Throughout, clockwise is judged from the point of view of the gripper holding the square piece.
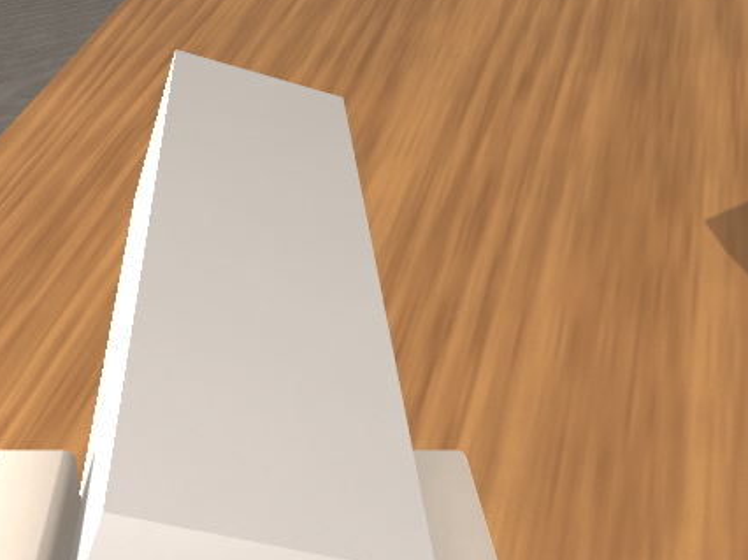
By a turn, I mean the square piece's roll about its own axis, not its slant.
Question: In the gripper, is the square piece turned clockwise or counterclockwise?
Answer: clockwise
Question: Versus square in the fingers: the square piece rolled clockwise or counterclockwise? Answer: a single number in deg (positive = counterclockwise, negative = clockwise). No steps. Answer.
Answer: -17
